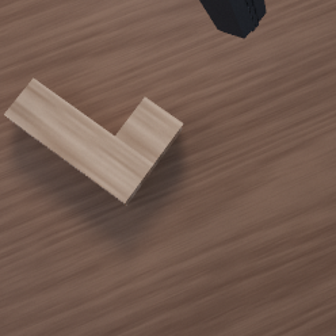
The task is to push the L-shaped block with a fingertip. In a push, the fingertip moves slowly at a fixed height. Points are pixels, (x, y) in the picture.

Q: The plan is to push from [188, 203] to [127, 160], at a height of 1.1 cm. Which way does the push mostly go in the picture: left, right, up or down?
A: left

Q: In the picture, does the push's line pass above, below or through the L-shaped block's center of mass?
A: Through it

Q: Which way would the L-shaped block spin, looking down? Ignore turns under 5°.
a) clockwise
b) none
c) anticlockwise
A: b
